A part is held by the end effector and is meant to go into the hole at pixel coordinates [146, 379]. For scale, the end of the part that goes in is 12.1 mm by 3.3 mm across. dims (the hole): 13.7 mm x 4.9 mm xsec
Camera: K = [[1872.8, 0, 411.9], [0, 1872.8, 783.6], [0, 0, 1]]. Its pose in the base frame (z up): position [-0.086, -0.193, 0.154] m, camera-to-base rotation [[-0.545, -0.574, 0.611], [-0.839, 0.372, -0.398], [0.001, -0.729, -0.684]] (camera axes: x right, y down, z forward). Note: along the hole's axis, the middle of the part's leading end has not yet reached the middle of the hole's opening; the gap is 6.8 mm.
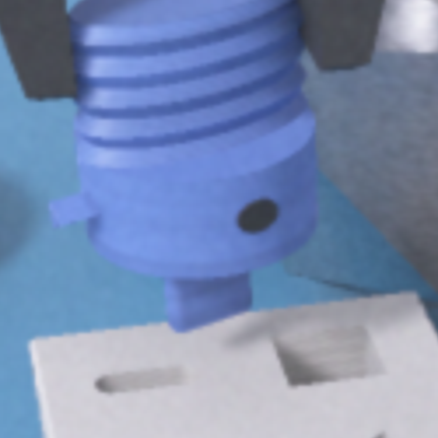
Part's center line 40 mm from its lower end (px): (185, 14)
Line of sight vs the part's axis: 59°
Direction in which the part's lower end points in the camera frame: [0.00, 0.71, 0.70]
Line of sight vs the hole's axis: 59°
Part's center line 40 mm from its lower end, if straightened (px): (186, 10)
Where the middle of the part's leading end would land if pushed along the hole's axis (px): (214, 362)
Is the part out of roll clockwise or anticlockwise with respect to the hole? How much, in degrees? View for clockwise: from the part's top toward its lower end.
Anticlockwise, 20°
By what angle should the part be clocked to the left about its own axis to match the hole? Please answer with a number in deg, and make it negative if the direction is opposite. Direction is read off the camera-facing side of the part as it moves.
20
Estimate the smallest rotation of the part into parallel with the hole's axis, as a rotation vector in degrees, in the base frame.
[1, 1, 0]
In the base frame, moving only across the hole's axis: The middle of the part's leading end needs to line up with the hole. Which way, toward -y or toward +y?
+y
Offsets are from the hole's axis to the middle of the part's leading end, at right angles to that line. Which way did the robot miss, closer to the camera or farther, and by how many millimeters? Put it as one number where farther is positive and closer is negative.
+3.0 mm
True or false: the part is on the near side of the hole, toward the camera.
False
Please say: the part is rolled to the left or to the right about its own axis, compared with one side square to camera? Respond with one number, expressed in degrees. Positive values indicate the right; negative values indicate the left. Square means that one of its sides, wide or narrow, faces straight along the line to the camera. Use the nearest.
28
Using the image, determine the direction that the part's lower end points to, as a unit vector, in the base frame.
[0.02, -0.01, -1.00]
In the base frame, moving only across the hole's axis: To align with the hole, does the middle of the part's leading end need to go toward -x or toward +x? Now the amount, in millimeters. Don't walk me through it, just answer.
+x, 1.2 mm
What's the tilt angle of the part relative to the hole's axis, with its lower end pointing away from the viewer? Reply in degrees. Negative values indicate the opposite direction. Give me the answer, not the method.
2
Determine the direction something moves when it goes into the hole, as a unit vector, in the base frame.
[0.00, 0.00, -1.00]
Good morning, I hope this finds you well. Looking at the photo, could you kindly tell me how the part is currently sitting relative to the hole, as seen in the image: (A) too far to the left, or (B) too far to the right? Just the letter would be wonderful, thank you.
B
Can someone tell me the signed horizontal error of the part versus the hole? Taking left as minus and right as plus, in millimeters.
+9.2 mm
